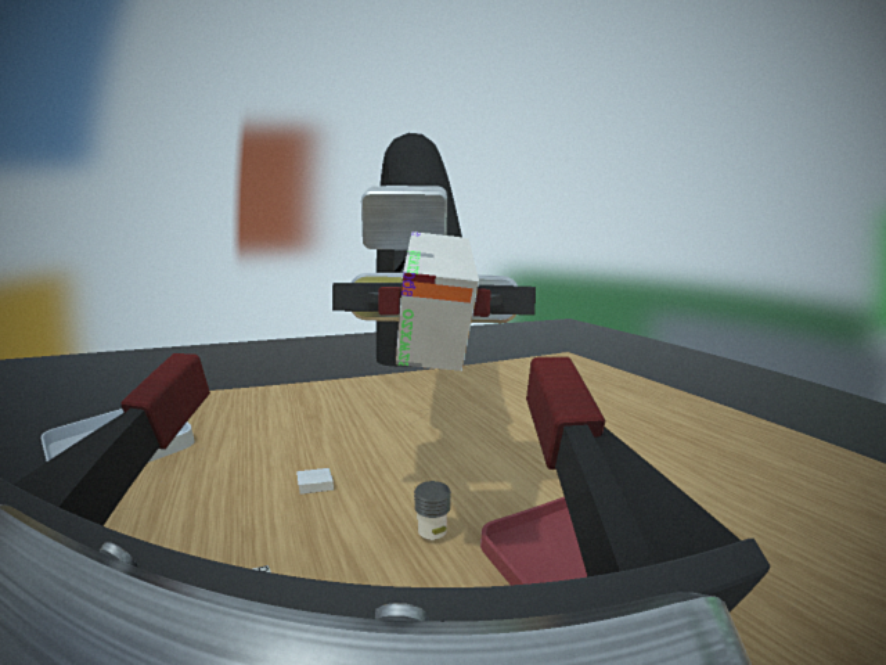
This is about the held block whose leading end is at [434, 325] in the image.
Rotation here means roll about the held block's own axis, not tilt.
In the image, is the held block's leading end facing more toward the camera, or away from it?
toward
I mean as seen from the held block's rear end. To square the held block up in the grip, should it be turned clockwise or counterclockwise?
clockwise
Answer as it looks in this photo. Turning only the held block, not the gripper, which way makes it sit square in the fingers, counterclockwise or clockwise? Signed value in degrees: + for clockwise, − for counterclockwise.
-6
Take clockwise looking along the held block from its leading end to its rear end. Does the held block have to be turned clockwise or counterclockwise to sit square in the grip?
counterclockwise
